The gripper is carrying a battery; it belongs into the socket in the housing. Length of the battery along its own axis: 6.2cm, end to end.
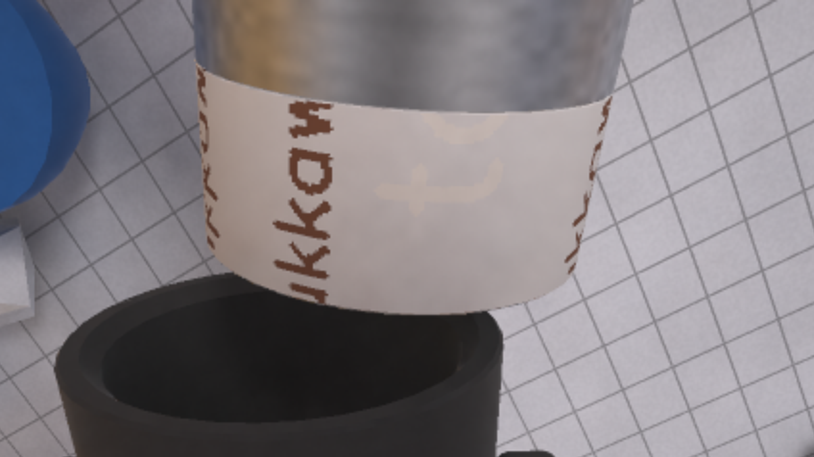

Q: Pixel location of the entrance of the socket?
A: (282, 332)
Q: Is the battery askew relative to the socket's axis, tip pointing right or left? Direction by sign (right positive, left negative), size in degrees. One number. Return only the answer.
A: -5
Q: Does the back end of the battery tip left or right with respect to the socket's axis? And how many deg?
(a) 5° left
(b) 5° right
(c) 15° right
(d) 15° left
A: b
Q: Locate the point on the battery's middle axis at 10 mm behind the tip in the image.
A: (400, 122)
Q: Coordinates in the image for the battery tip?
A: (391, 242)
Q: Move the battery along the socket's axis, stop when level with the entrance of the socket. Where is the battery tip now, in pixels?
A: (392, 325)
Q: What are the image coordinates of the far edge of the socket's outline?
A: (287, 275)
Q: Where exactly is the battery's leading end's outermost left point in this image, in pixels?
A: (207, 235)
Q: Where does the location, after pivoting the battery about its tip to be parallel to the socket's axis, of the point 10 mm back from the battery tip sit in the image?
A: (390, 121)
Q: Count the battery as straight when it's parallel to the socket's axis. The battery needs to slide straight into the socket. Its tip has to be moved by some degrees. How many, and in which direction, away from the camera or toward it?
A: 4 degrees, toward the camera.
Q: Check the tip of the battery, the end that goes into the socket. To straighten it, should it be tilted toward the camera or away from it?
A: Toward the camera
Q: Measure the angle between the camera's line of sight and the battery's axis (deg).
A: 71°
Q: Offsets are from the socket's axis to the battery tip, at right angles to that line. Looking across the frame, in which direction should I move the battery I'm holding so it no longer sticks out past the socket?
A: To the left.
